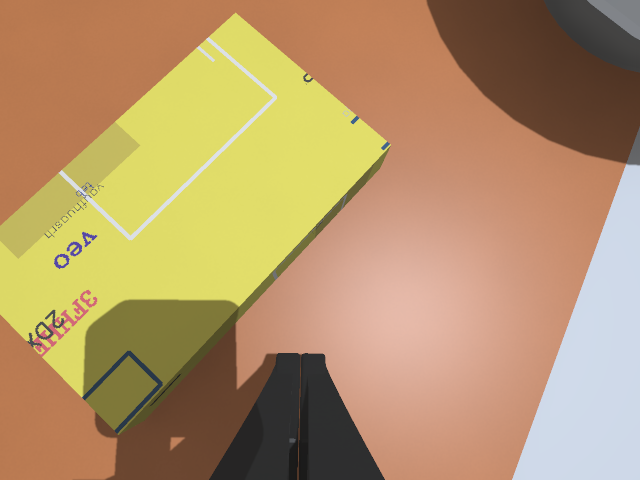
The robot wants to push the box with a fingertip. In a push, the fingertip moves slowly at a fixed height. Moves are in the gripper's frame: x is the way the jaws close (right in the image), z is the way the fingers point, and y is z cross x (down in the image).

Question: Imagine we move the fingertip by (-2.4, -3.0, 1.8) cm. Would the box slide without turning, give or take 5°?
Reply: Yes
